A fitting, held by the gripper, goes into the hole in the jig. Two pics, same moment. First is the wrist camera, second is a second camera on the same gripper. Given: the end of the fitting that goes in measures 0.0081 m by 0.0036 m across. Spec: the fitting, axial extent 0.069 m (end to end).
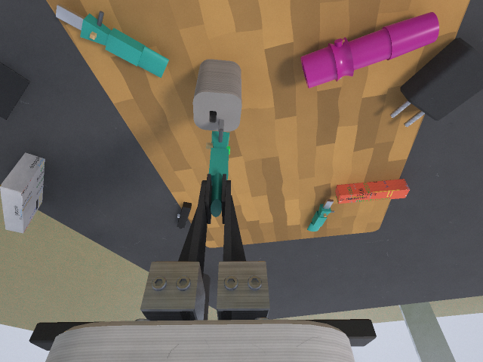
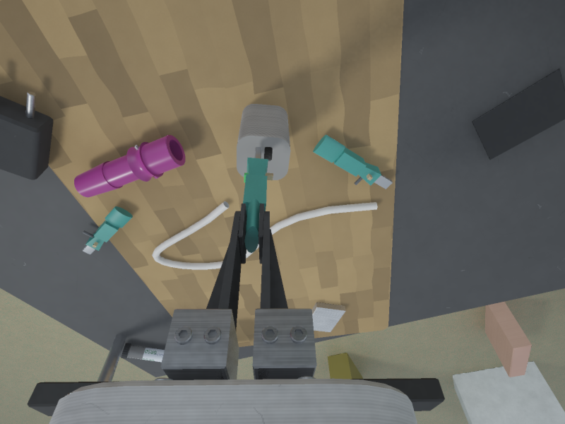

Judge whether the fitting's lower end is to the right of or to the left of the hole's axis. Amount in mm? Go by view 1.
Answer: Right, 6.0 mm
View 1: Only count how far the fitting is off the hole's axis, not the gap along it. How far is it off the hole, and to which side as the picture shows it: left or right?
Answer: 6.0 mm to the right
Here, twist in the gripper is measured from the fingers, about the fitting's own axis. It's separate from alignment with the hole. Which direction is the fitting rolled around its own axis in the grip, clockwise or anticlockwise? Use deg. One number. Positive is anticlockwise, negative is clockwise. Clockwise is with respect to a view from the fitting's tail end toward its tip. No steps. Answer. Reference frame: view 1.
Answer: -5
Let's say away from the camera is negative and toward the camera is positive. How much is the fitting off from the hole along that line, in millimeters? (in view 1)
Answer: -2.3 mm
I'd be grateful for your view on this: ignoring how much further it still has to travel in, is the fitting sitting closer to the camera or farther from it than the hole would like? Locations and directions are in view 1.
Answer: farther
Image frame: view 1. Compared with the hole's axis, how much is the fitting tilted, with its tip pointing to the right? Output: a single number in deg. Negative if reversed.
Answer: 0
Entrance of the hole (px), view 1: (212, 117)
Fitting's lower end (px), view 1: (221, 124)
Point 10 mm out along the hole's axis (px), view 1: (211, 126)
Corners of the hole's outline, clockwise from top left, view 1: (209, 111), (216, 111), (216, 123), (209, 122)
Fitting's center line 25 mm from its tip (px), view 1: (219, 149)
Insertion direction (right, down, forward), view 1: [-0.01, -0.76, 0.65]
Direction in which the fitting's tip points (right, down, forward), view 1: [-0.01, -0.76, 0.65]
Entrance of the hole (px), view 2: (268, 154)
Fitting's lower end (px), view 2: (258, 152)
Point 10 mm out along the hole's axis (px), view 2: (268, 163)
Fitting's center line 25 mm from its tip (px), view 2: (256, 178)
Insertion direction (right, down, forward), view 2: [-0.02, -0.66, 0.75]
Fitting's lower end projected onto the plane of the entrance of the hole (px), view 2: (258, 149)
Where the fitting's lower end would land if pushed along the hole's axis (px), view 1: (221, 120)
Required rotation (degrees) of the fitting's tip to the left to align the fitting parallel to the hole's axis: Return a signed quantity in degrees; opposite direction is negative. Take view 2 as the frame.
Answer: 0
